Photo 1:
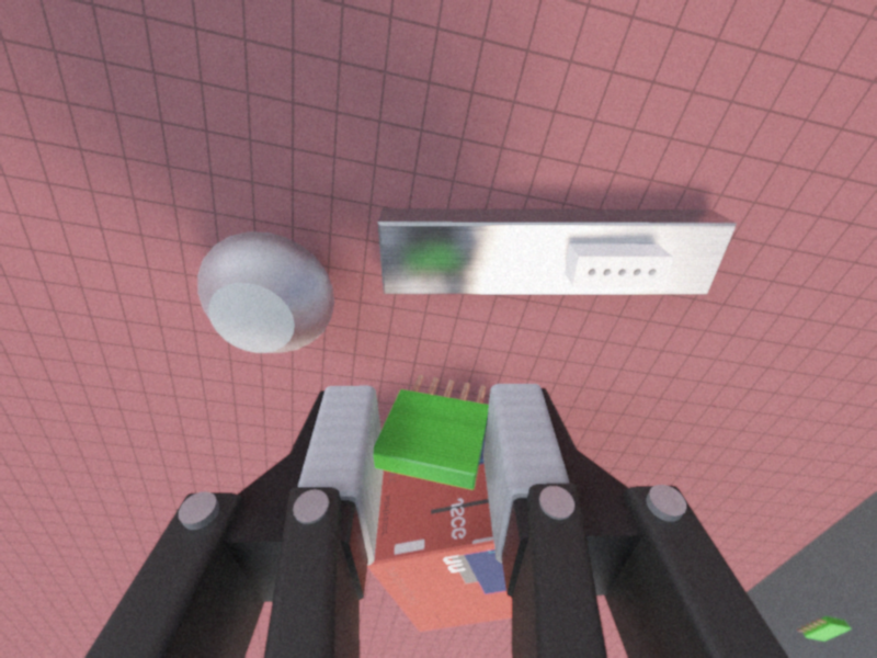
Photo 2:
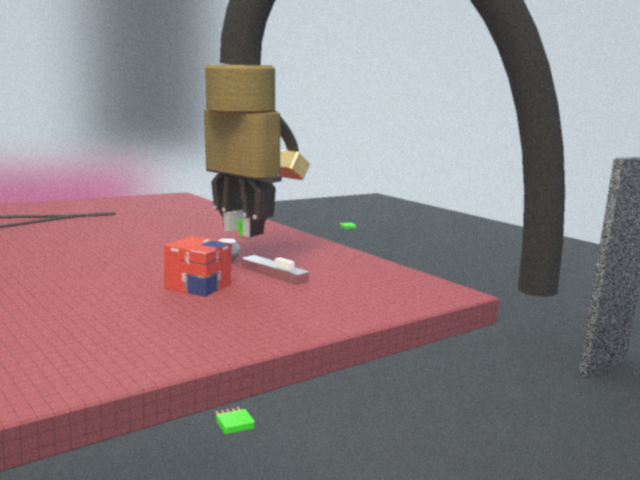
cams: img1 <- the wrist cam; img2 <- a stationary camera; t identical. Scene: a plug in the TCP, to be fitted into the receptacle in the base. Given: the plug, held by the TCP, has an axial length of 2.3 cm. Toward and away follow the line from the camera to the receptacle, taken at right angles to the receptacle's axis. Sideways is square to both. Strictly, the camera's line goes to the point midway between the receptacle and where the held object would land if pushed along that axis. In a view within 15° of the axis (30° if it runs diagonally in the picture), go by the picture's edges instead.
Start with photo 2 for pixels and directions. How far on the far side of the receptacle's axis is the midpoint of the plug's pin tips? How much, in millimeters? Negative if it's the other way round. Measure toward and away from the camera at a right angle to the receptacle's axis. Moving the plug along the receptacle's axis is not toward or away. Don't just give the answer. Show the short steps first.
Photo 2: tip at [247, 240], receptacle at [284, 260]
Photo 1: tip at [451, 382], receptacle at [622, 272]
Let g be the gap along the axis, d the offset away from photo 2's camera, and s the offset to the right in photo 2
s ≈ -41.0 mm
In photo 2 it looks 19.6 mm out along the axis: 0.96 g + 0.26 d + 0.01 s = 19.6
In photo 1 it looks -4.0 mm out along the axis: 0.58 g - 0.81 d + 0.04 s = -4.0
Solving: g = 16.8 mm, d = 14.9 mm
So: 14.9
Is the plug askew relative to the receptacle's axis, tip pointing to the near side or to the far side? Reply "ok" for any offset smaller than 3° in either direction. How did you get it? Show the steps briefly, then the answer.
If it were straight, the plug would be seen about 76° from end-on
It's seen about 86° from end-on
Its tail end leans 86 - 76 = 10° to the far side, so its tip points to the near side
So: Near side
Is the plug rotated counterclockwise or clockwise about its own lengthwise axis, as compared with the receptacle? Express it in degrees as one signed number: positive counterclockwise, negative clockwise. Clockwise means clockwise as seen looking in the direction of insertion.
1
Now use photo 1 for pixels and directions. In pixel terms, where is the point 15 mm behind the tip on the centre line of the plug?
[434, 435]
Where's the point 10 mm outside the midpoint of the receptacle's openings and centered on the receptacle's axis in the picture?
[641, 293]
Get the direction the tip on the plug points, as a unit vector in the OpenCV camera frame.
[0.25, -0.56, 0.79]
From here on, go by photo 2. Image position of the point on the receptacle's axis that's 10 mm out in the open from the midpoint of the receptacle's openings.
[285, 251]
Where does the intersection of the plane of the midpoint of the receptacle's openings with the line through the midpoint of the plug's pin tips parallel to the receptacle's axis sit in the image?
[247, 255]
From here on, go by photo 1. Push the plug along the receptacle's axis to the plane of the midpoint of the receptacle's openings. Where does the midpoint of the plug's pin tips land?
[448, 338]
